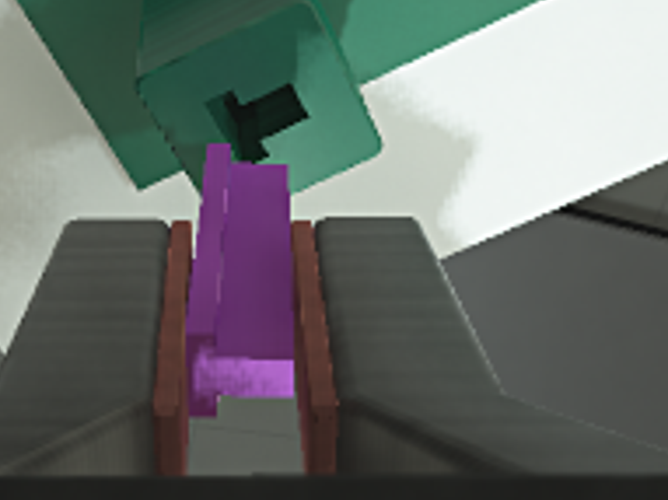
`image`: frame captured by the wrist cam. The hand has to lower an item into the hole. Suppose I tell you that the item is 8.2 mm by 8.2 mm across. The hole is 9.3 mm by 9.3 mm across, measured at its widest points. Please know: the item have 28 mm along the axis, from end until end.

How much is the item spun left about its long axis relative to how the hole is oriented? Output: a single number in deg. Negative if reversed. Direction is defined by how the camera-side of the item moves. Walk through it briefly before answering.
Across its tip, its midline runs from (208, 178) to (288, 179)
Matched to the hole, that would run from (213, 193) to (284, 164)
So it's rolled about 26° right
Answer: -26

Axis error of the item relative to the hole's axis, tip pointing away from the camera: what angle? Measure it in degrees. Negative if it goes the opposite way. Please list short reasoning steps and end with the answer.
If it were straight, the item would be seen about 30° from end-on
It's seen about 32° from end-on
Its back end leans 32 - 30 = 2° away from the camera, so its tip points towards the camera
Answer: -2

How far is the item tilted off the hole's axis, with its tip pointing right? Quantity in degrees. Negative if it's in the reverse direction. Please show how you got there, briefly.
Tip at (248, 178)
20 mm back along its center line: (242, 305)
If it were straight, that would be at (265, 299)
The difference has a component of 23.5 px left
At about 11.98 px/mm, that's 23.5 / 11.98 = 2.0 mm
Its back end leans asin(2.0 / 20) = 6° that way, so its tip points right
Answer: +6

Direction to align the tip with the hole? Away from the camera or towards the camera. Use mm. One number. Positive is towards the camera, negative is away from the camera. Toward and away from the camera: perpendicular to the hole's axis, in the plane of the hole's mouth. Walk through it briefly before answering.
Tip at (248, 178), hole at (261, 118)
Gap along the axis ≈ 7.5 mm
Pushed straight in, it lands at (243, 144)
Its miss has a component of 22.6 px away from the camera
Scale that way ≈ 8.15 px/mm
Offset = 22.6 / 8.15 = 2.8 mm
Answer: +2.8
